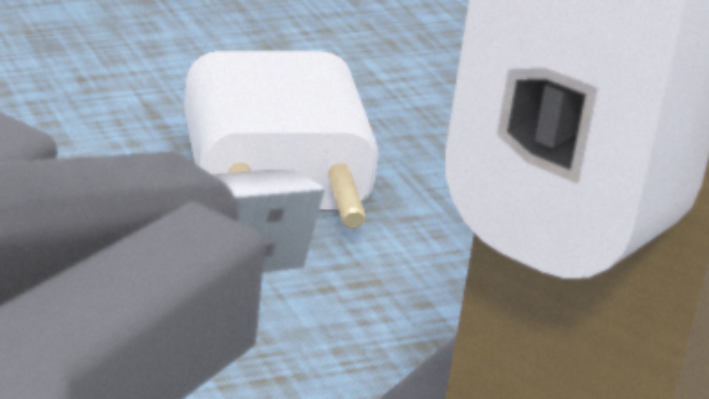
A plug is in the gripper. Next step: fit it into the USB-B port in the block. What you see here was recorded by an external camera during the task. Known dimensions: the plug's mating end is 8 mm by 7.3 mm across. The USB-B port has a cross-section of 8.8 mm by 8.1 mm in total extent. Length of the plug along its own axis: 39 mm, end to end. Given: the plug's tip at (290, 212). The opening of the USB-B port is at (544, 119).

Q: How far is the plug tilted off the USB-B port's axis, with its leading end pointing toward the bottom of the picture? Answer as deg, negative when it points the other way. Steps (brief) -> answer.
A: Leading end at (290, 212)
30 mm back along its center line: (29, 237)
If it were straight, that would be at (65, 333)
The difference has a component of 101.9 px toward the top of the picture
At about 11.87 px/mm, that's 101.9 / 11.87 = 8.6 mm
Its tail end leans asin(8.6 / 30) = 17° that way, so its leading end points toward the bottom of the picture
So: 17
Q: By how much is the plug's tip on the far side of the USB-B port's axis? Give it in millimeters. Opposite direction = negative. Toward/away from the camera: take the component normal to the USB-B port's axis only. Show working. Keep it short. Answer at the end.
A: Leading end at (290, 212), USB-B port at (544, 119)
Gap along the axis ≈ 34.6 mm
Pushed straight in, it lands at (499, 99)
Its miss has a component of 30.1 px further from the camera
Scale that way ≈ 7.85 px/mm
Offset = 30.1 / 7.85 = 3.8 mm
So: 3.8
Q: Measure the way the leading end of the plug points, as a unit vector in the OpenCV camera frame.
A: [0.80, -0.11, 0.58]
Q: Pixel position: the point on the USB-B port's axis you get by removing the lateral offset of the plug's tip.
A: (337, 235)
